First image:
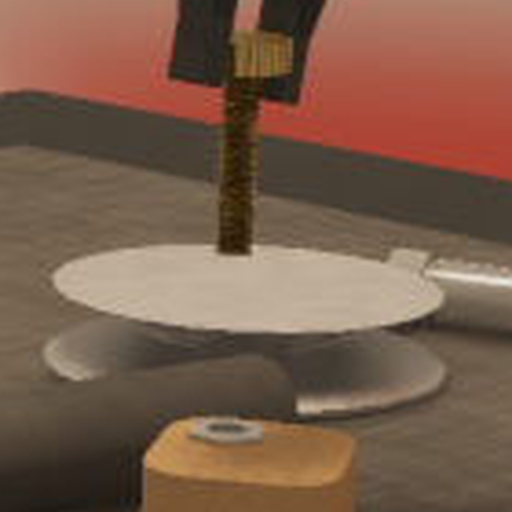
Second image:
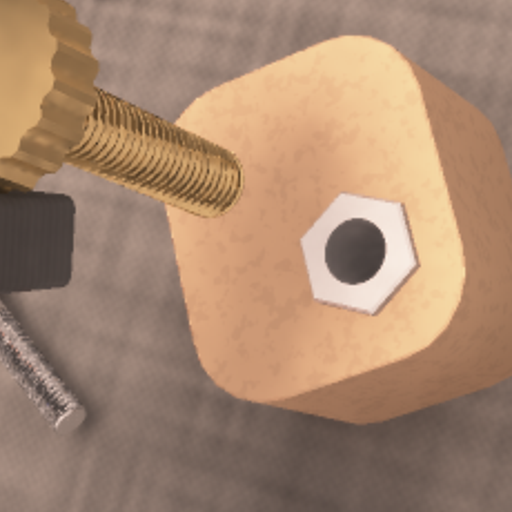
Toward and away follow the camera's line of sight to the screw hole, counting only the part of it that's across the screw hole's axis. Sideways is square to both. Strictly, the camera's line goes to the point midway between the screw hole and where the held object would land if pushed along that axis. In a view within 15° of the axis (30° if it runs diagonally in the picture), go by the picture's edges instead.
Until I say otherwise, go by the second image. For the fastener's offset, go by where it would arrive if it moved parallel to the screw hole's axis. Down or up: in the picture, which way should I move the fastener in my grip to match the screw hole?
down
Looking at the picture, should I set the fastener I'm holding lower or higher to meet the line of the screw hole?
lower
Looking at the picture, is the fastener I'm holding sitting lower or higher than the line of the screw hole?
higher
